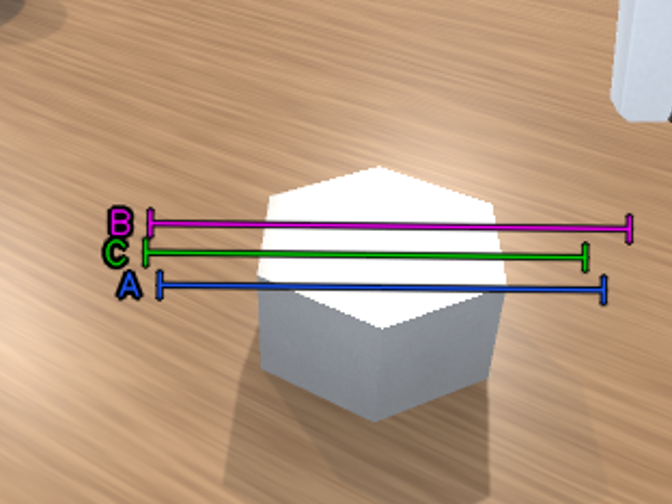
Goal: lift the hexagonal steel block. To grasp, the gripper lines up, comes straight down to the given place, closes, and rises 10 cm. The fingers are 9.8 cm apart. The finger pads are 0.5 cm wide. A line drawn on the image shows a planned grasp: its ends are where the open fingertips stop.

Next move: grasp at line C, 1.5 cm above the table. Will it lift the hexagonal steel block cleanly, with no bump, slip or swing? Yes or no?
Yes
